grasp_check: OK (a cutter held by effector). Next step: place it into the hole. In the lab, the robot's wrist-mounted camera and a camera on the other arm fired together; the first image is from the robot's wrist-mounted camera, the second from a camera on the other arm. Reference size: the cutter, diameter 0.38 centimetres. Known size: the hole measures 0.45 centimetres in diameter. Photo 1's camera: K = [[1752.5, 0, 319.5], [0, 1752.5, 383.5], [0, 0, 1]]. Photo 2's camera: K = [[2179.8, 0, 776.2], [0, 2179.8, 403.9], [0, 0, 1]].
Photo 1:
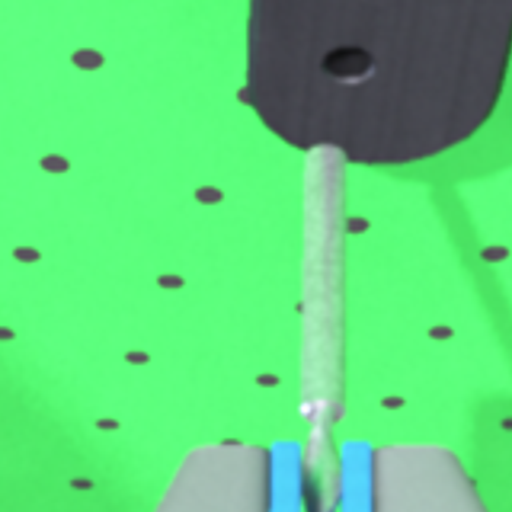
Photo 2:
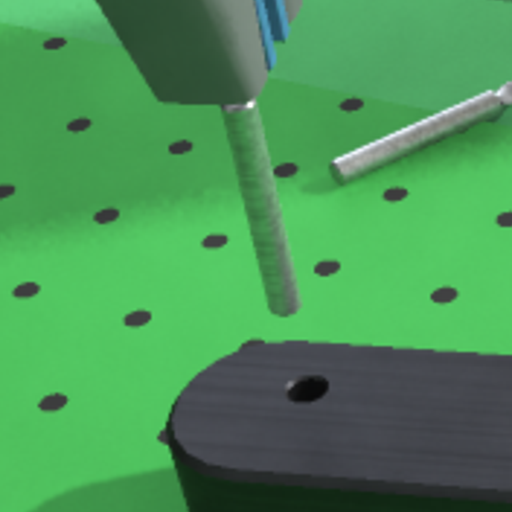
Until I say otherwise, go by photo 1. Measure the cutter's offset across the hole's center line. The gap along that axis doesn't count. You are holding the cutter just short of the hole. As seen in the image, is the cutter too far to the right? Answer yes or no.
No
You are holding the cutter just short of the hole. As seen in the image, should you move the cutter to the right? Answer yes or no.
Yes
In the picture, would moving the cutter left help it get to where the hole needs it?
No
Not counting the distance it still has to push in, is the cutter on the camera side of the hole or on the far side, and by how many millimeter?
On the far side, 1 mm.
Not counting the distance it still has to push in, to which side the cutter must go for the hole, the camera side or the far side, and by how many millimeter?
To the camera side, 1 mm.
